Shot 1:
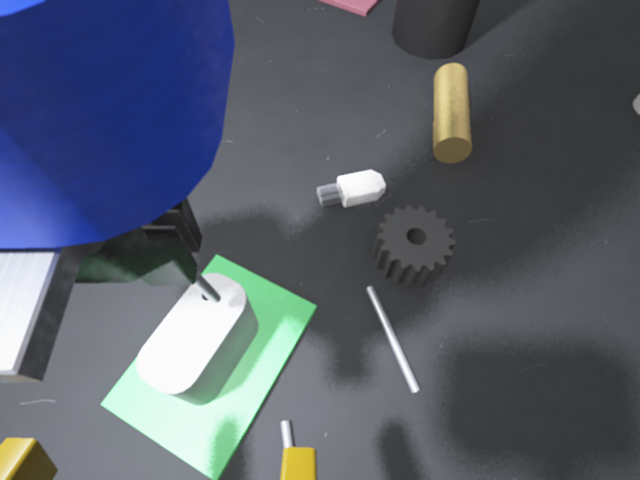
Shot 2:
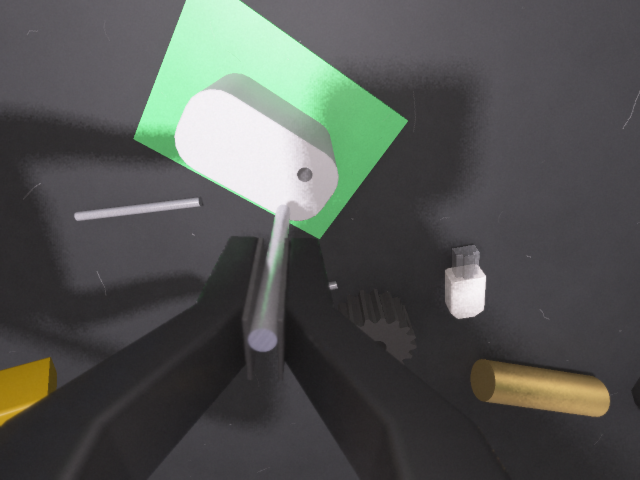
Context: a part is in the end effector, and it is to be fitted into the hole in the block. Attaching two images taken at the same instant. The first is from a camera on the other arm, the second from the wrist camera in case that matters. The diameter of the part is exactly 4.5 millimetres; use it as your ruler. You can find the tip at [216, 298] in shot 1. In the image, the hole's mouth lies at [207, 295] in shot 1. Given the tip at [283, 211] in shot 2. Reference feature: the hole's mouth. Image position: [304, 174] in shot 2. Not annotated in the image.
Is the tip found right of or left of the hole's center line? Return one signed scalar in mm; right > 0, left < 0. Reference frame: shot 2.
-6.1
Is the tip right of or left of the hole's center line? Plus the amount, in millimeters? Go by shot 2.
6.1 mm left
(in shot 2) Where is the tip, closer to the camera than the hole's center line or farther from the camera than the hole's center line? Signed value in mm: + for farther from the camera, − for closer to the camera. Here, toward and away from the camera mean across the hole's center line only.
8.0
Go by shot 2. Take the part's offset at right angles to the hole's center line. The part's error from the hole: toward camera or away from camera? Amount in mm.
Away from camera, 8.0 mm.
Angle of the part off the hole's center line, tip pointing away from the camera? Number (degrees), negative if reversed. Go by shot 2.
7.5
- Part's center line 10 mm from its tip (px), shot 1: [207, 289]
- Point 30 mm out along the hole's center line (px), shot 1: [186, 266]
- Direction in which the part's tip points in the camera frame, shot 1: [0.11, 0.49, 0.87]
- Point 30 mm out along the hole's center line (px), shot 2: [304, 216]
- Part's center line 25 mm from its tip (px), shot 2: [278, 244]
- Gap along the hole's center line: 12.2 mm
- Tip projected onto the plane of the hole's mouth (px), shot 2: [285, 195]
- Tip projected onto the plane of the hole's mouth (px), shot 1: [222, 308]
